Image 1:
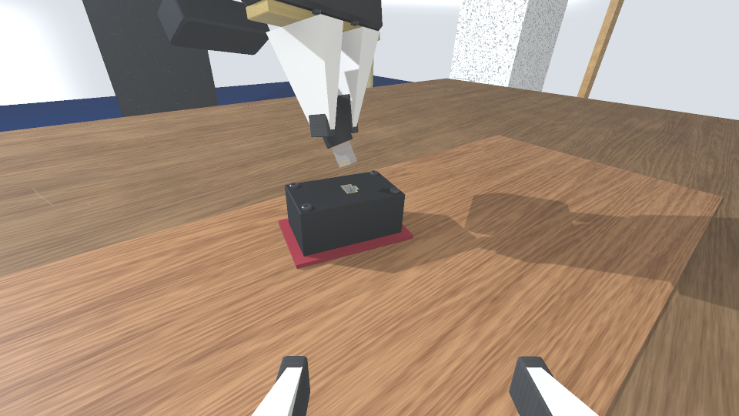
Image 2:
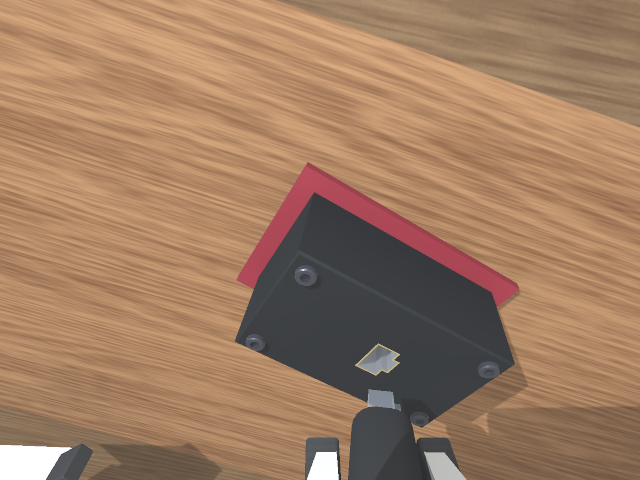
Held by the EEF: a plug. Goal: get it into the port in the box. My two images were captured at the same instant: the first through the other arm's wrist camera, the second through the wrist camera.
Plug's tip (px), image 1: x=348, y=164
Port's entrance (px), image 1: x=349, y=188
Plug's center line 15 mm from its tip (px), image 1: x=340, y=143
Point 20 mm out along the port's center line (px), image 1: x=349, y=162
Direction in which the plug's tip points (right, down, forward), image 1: [0.36, 0.91, 0.21]
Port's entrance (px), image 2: x=377, y=359
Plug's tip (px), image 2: x=379, y=410
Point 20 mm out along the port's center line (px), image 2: x=376, y=418
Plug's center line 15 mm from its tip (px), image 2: x=380, y=442
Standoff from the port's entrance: 17.9 mm
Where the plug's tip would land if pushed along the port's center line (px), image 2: x=379, y=358
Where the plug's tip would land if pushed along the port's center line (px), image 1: x=348, y=188
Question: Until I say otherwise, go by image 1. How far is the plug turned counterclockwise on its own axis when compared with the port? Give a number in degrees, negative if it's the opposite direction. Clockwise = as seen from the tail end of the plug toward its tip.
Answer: 30
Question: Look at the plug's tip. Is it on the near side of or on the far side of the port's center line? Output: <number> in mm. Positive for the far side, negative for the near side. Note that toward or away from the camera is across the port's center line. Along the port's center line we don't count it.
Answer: 1.1
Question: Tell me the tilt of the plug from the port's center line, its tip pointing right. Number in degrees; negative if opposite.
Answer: 22
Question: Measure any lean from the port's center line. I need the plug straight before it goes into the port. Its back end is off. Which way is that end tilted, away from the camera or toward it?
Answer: Away from the camera.
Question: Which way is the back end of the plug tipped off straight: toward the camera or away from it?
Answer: The back end is tipped away from the camera.
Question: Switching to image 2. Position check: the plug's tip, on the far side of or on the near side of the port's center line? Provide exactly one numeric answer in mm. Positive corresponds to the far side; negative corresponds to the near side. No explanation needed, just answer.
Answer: -1.0
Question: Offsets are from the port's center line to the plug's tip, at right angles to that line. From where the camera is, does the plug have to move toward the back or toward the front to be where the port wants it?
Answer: back
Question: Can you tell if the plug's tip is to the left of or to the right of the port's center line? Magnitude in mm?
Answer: Right, 0.6 mm
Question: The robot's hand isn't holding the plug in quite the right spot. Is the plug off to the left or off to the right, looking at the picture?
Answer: It's off to the right.
